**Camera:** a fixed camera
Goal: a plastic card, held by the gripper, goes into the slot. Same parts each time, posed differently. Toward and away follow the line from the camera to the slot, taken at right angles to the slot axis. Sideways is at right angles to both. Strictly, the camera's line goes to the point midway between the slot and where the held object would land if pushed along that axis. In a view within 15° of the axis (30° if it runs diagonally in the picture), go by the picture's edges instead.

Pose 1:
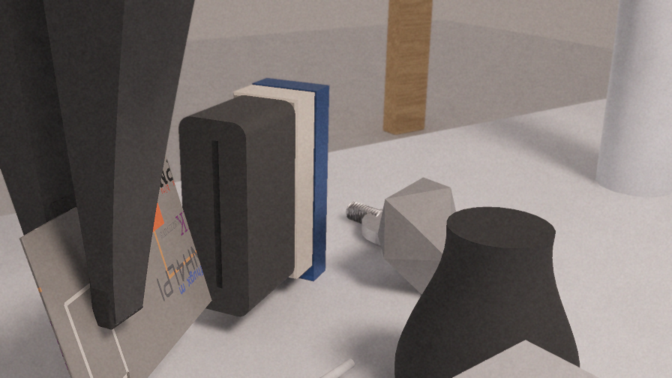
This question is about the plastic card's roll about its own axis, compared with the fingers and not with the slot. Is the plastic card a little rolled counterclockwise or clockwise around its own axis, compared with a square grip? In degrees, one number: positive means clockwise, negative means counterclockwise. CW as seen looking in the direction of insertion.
-18

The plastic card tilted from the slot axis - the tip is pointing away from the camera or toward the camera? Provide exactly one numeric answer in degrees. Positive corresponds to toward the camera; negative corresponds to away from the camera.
-13

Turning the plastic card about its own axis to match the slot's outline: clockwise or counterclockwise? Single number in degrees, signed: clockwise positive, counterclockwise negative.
17

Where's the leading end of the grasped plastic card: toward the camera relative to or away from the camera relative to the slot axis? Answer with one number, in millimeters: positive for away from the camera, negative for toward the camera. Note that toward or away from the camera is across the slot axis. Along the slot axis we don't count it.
7.1

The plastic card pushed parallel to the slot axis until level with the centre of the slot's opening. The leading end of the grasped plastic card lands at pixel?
(201, 221)

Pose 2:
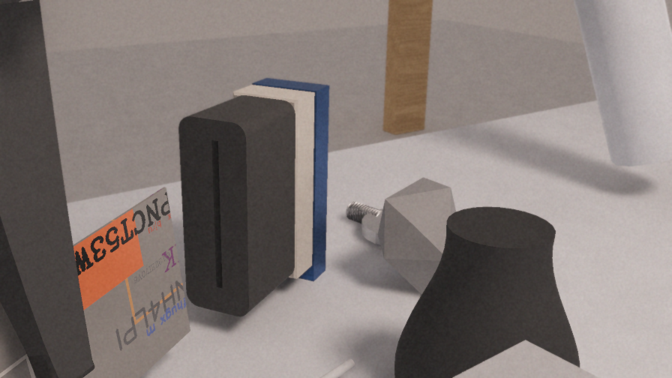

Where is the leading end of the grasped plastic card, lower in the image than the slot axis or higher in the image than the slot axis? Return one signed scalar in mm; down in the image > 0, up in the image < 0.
5.7

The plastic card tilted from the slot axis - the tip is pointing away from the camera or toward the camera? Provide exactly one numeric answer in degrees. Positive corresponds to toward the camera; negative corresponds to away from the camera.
5

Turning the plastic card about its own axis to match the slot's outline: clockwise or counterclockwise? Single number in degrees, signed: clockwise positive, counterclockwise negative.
3

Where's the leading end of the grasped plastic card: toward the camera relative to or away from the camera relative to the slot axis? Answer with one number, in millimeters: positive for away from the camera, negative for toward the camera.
4.8

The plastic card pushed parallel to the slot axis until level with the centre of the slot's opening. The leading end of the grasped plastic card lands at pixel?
(217, 235)

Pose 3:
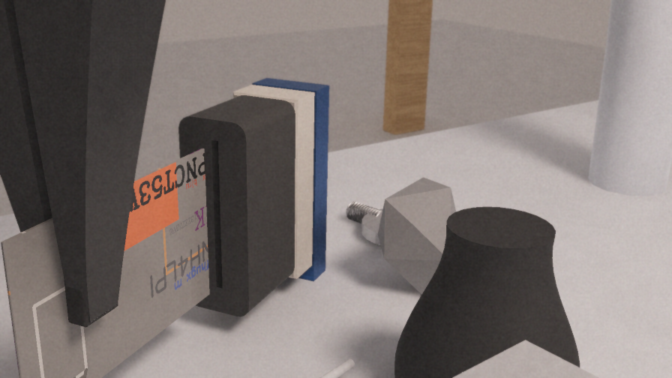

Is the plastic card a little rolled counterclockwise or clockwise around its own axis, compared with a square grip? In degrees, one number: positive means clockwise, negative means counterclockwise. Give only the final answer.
0

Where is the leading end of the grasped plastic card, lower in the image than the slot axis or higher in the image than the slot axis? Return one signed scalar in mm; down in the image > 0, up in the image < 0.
0.0

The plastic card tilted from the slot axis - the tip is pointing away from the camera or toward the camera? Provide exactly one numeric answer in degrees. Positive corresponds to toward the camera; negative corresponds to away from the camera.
0

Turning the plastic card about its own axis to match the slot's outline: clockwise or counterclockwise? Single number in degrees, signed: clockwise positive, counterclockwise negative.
0

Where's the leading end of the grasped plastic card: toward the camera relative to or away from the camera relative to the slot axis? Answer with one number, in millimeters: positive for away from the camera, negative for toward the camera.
0.0

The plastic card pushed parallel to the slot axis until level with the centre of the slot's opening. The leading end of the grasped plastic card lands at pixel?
(217, 216)

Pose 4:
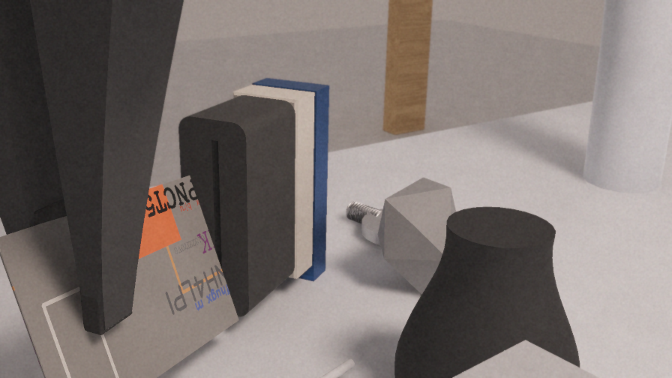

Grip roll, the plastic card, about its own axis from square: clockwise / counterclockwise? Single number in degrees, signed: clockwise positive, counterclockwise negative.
-24

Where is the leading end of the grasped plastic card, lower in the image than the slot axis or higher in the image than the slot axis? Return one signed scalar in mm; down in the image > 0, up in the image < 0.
8.7

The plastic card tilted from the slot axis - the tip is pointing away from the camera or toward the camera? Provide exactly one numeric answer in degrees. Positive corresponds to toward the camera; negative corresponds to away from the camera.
-4

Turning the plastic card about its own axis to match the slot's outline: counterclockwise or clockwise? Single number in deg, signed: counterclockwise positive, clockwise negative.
-24

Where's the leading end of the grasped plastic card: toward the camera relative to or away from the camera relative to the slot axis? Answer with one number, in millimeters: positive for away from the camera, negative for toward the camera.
6.0

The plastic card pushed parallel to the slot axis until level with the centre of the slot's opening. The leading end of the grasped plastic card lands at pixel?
(219, 244)

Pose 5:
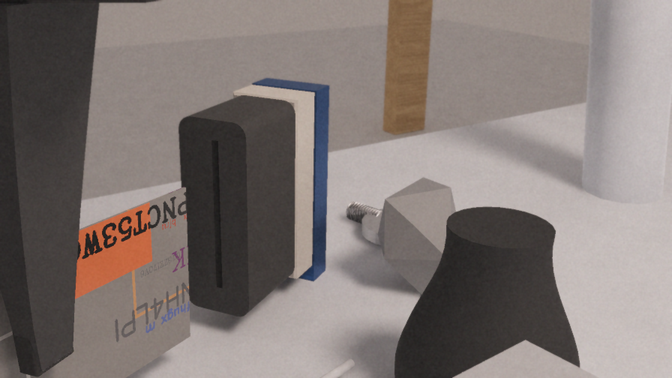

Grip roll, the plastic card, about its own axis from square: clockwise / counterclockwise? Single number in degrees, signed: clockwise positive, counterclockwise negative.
5

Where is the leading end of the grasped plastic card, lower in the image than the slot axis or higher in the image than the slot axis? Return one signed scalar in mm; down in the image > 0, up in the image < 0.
8.0

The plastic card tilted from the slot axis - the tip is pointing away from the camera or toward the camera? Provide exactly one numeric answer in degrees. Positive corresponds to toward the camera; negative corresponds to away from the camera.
6

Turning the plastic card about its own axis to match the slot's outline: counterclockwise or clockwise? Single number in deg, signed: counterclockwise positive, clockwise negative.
1

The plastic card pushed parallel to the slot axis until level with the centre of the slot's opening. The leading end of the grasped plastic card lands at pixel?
(223, 239)
